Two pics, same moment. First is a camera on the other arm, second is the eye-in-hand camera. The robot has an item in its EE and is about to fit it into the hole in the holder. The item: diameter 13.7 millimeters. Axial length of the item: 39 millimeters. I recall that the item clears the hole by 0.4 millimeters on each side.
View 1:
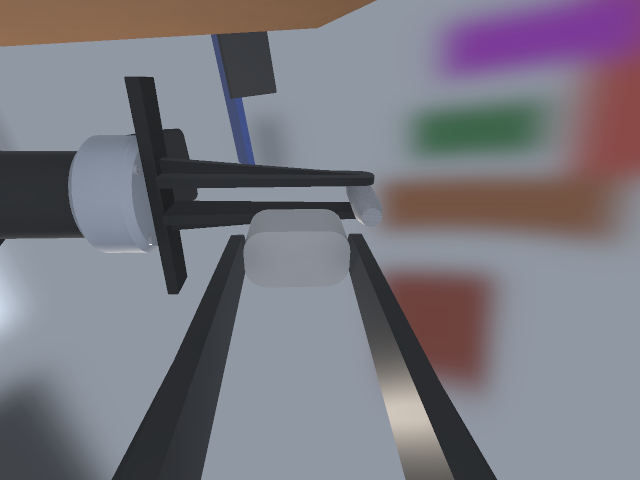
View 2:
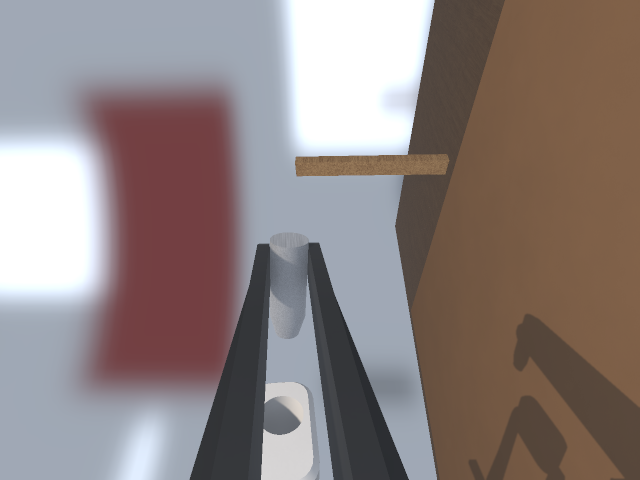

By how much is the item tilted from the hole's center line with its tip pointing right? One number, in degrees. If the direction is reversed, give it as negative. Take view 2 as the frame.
-2

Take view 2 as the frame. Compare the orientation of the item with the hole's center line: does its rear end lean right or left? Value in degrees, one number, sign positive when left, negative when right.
-2

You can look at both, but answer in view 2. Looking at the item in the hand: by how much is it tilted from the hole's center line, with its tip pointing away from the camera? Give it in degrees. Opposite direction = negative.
-1

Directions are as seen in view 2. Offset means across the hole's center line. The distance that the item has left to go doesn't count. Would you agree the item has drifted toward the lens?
No

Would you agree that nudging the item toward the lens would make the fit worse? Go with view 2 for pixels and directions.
No

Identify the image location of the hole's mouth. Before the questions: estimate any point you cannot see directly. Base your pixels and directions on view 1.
[306, 232]

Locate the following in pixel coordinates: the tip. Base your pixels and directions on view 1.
[371, 217]

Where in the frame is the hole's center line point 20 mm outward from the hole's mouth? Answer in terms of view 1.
[304, 214]

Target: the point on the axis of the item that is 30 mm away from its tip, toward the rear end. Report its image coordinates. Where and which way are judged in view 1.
[360, 194]

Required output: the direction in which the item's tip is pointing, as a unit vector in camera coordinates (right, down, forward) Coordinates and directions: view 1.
[0.06, 0.46, -0.88]

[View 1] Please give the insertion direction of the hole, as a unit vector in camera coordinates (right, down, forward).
[0.08, 0.43, -0.90]

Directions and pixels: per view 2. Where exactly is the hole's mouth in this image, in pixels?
[281, 414]

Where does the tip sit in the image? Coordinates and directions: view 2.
[287, 331]

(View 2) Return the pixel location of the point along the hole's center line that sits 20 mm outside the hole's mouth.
[279, 367]

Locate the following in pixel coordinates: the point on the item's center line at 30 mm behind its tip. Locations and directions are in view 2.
[288, 263]

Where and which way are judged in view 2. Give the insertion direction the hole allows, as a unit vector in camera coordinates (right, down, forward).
[-0.02, 0.91, 0.41]

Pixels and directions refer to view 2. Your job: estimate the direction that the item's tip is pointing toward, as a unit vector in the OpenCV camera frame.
[-0.05, 0.92, 0.39]

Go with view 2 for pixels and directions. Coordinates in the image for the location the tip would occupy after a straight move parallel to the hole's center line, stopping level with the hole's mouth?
[287, 349]

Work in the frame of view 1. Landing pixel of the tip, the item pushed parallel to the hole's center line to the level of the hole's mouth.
[376, 225]
